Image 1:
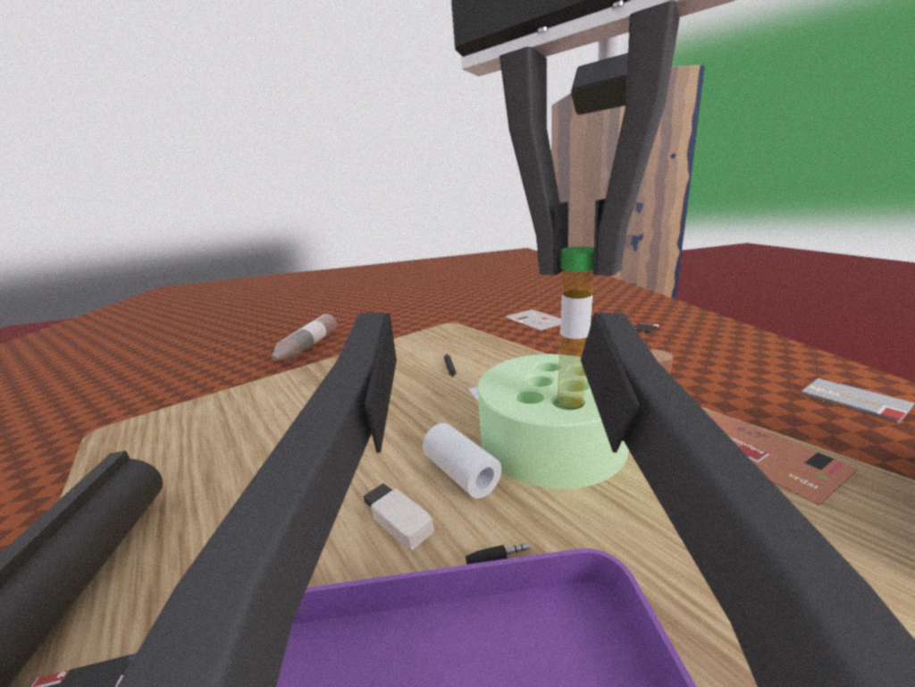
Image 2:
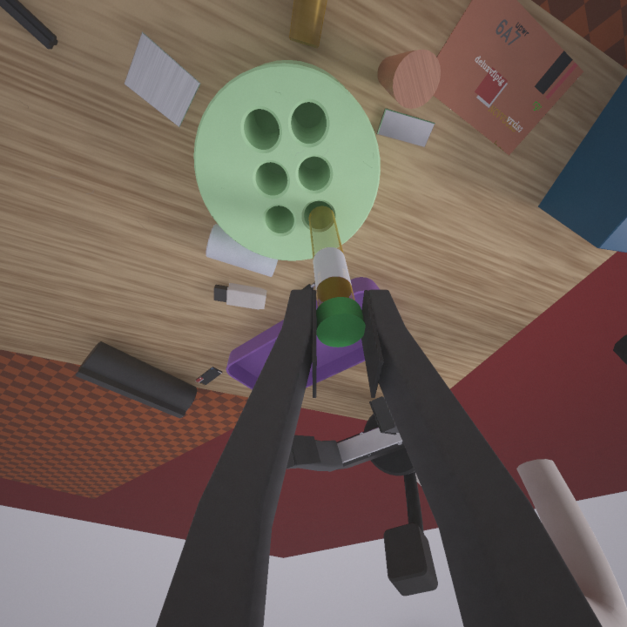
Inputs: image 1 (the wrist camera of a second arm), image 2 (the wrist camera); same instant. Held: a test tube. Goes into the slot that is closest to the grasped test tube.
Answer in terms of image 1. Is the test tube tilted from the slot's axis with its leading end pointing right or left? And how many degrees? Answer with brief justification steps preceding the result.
Leading end at [570, 401]
50 mm back along its center line: [574, 333]
If it were straight, that would be at [572, 331]
The difference has a component of 2.6 px right
At about 1.68 px/mm, that's 2.6 / 1.68 = 1.5 mm
Its rear end leans asin(1.5 / 50) = 2° that way, so its leading end points left
Final answer: 2° left
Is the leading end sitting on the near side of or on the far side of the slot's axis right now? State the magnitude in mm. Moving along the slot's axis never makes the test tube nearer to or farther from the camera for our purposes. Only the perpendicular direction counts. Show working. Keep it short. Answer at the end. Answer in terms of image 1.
Image 1: leading end at [570, 401], slot at [567, 401]
Image 2: leading end at [321, 217], slot at [318, 216]
Let g be the gap along the axis, d the offset away from image 1's camera, and s the offset to the right in image 1
s ≈ 1.7 mm
In image 1 it looks -0.1 mm out along the axis: 0.87 g + 0.5 d = -0.1
In image 2 it looks 1.1 mm out along the axis: 0.41 g - 0.89 d - 0.19 s = 1.1
Solving: g = 0.6 mm, d = -1.3 mm
Final answer: 1.3 mm to the near side
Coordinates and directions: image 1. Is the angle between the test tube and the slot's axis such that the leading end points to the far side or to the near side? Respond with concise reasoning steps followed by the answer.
Leading end at [570, 401]
50 mm back along its center line: [574, 333]
If it were straight, that would be at [572, 331]
The difference has a component of 1.3 px to the near side
At about 0.55 px/mm, that's 1.3 / 0.55 = 2.4 mm
Its rear end leans asin(2.4 / 50) = 3° that way, so its leading end points to the far side
Final answer: far side
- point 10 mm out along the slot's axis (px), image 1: [568, 388]
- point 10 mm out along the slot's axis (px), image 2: [319, 223]
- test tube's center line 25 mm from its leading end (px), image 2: [324, 237]
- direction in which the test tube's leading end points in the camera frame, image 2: [-0.06, -0.70, 0.72]
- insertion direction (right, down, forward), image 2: [-0.02, -0.67, 0.74]
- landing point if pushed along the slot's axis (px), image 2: [321, 217]
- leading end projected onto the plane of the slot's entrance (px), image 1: [570, 402]
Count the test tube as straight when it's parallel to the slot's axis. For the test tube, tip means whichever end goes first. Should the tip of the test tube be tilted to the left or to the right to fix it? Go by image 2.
The tip should be tilted to the right.
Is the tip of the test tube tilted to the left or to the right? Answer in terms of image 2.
The tip is tilted to the left.
